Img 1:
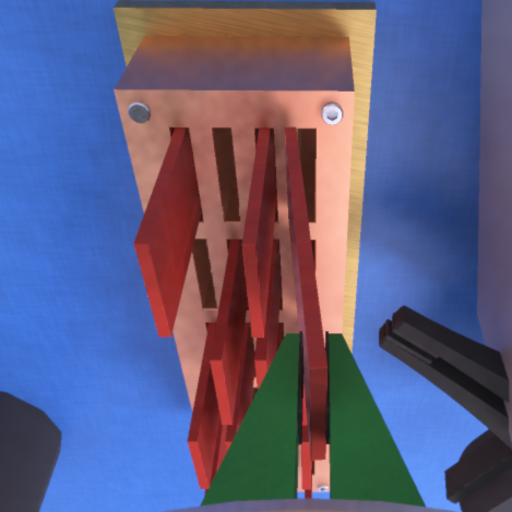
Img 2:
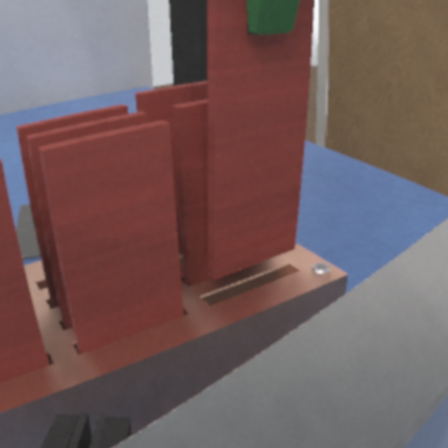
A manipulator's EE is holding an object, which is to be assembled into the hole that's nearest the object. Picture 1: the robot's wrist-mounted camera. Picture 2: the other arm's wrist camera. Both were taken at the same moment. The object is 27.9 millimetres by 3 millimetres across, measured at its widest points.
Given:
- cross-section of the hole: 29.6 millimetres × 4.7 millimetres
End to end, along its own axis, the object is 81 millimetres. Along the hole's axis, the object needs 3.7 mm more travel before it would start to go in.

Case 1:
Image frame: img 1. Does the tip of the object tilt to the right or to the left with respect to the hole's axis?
Left
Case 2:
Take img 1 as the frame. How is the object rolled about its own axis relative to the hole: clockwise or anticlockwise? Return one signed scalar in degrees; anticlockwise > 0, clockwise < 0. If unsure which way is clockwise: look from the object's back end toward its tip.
0.4
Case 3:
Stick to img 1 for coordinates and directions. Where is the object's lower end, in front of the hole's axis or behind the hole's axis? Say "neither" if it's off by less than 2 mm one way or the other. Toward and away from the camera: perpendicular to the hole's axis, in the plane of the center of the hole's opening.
In front
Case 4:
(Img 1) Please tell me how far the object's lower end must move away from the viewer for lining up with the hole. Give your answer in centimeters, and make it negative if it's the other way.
0.3
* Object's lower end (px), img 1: [291, 175]
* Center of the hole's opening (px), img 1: [306, 178]
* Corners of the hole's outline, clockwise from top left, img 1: [297, 129], [315, 129], [315, 222], [299, 222]
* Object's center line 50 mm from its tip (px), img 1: [305, 298]
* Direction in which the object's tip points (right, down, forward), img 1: [-0.09, -0.72, 0.69]
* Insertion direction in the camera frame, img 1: [0.00, -0.72, 0.70]
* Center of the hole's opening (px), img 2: [251, 283]
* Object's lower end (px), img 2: [253, 261]
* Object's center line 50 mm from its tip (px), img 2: [261, 85]
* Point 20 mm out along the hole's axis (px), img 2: [251, 216]
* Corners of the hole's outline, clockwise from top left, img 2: [200, 296], [288, 263], [298, 270], [210, 305]
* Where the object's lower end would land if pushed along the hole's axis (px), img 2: [253, 273]
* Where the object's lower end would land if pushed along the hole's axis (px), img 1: [292, 167]
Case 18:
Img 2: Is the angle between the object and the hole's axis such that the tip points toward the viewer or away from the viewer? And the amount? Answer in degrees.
Away, 4.4°
